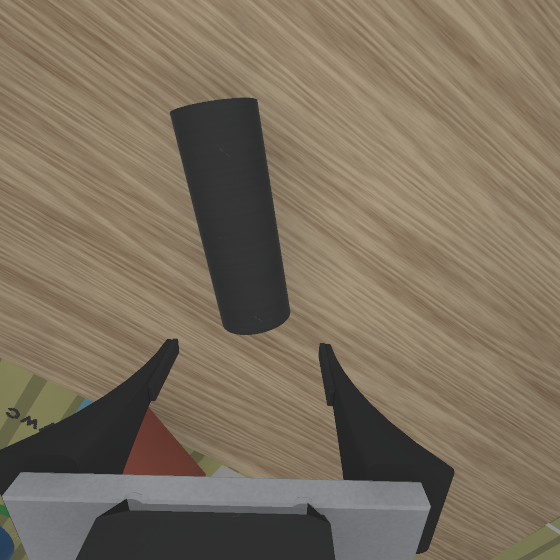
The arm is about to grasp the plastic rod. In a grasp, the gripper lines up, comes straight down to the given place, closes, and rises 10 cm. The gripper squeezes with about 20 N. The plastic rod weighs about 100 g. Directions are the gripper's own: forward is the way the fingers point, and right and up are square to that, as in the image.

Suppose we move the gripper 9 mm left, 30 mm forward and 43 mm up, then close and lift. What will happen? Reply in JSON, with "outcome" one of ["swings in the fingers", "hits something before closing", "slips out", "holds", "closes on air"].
{"outcome": "slips out"}

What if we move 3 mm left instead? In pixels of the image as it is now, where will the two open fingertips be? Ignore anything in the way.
(172, 344) and (312, 349)

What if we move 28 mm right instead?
(248, 347) and (387, 351)
